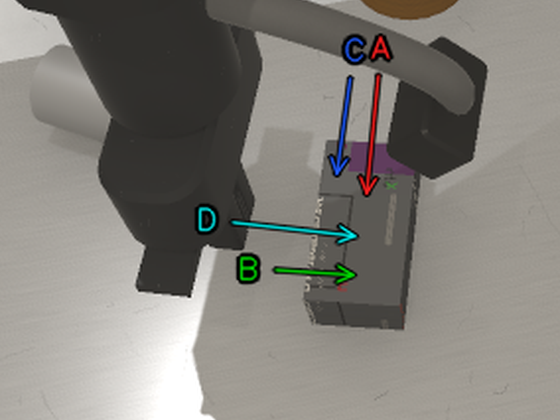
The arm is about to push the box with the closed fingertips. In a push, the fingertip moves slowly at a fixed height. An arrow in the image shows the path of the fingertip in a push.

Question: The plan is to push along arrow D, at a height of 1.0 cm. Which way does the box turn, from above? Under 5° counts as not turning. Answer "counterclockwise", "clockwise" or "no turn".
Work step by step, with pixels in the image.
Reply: The push goes from [232, 222] to [354, 236].
In the image, it goes mostly right.
The center of mass is at [364, 234].
The push's line passes through the center of mass.
Pushing right, through the center of mass, slides it with almost no turn.
Answer: no turn
